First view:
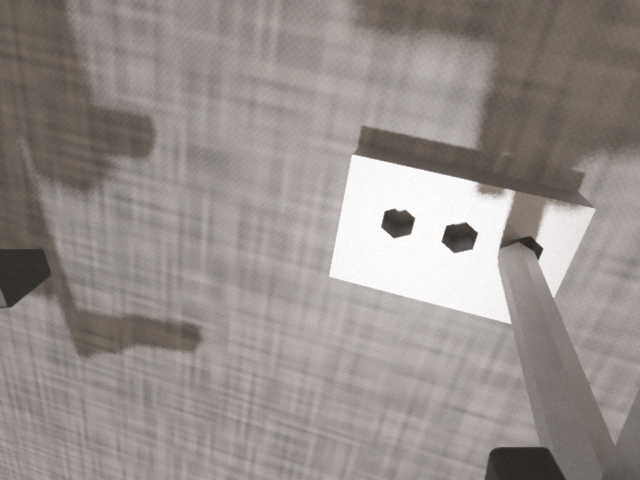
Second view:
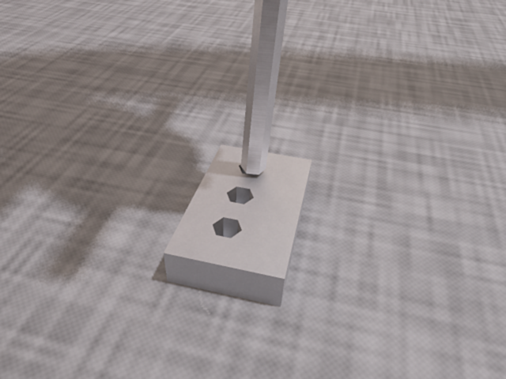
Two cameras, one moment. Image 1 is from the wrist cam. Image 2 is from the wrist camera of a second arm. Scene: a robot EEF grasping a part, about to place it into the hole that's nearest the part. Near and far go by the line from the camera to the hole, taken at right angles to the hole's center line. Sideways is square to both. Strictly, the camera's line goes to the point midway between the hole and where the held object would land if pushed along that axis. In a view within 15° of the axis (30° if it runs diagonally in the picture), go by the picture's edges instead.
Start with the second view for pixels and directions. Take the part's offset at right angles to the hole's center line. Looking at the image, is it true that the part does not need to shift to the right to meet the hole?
Yes
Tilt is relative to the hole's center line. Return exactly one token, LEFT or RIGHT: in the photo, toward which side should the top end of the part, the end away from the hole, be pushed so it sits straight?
LEFT
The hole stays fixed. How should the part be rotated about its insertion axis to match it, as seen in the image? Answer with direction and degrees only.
clockwise 9.9 degrees
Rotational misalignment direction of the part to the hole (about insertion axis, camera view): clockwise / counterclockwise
counterclockwise
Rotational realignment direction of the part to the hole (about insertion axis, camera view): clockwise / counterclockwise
clockwise
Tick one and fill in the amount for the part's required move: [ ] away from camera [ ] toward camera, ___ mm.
Away from camera, 2 mm
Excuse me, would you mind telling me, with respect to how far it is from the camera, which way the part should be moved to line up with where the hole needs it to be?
Farther from the camera
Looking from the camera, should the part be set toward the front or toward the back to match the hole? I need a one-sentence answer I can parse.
It should be set toward the back.
